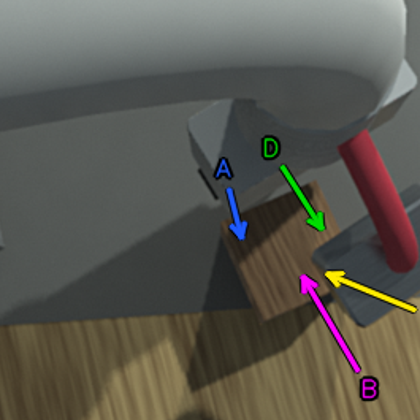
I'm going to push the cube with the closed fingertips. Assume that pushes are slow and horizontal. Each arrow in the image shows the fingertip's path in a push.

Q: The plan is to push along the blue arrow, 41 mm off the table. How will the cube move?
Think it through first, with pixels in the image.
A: The push goes from [229, 189] to [241, 237].
In the image, it goes mostly down.
The center of mass is at [287, 254].
The push's line passes left of the center of mass.
Pushing down, left of the center of mass, turns it counterclockwise.
Answer: It slides, and turns counterclockwise by about 15° (seen from above).
